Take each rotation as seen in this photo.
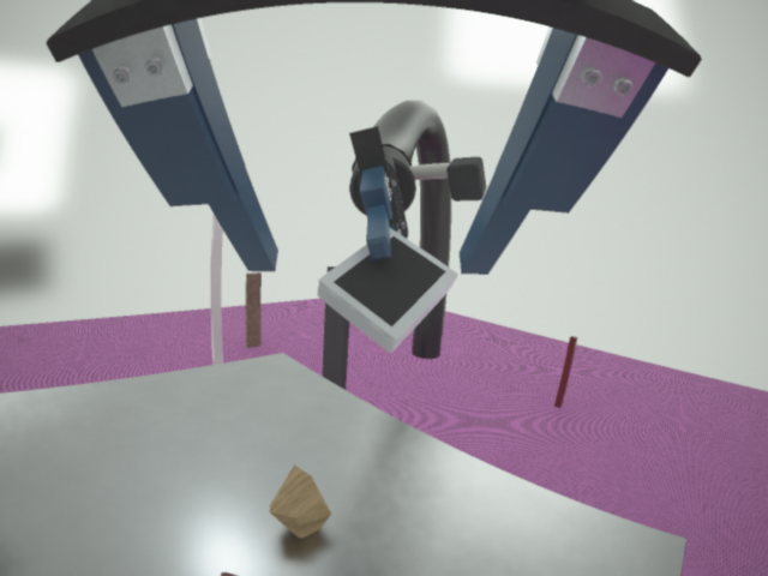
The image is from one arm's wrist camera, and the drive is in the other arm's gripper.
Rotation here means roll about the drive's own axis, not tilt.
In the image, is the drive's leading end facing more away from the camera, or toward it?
Toward

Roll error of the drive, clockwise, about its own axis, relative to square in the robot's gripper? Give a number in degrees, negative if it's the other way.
31
